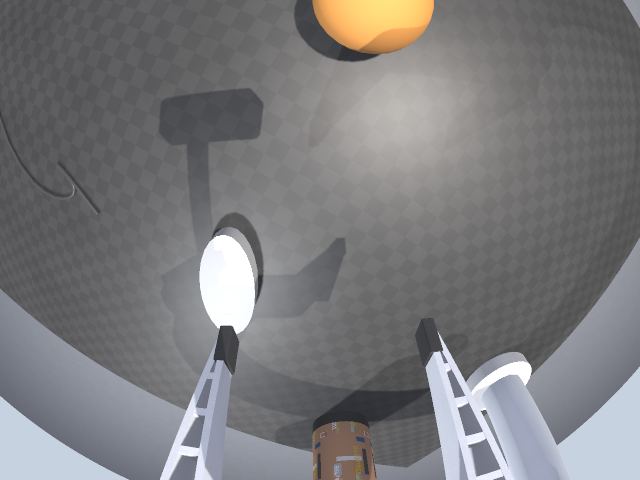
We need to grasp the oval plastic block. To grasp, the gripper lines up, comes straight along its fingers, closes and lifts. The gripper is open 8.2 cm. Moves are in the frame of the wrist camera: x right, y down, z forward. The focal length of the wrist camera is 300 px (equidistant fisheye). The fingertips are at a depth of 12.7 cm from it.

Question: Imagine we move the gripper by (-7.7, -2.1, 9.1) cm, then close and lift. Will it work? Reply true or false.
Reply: true
